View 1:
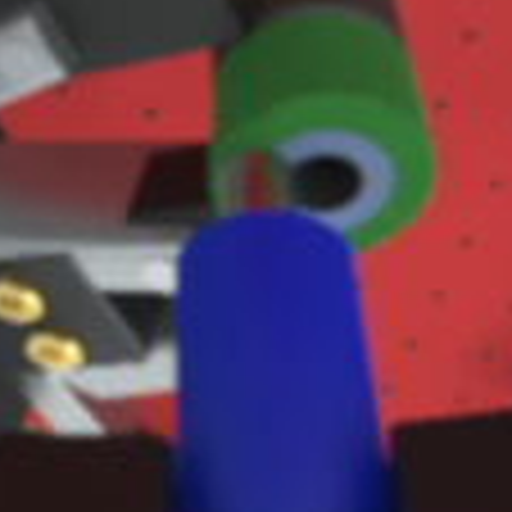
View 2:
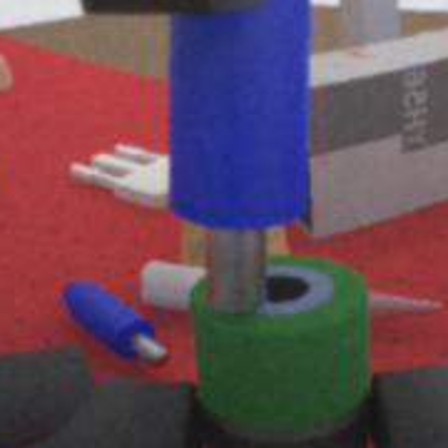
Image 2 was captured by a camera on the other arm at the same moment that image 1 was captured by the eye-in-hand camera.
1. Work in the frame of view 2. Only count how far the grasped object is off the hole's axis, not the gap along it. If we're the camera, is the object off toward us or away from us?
toward us
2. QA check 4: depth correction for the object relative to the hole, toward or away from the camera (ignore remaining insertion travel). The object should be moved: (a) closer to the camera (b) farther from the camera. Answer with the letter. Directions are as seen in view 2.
b
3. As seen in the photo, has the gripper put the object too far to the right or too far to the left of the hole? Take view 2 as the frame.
It has put it too far to the left.
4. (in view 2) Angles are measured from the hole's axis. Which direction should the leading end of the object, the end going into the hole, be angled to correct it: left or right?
right
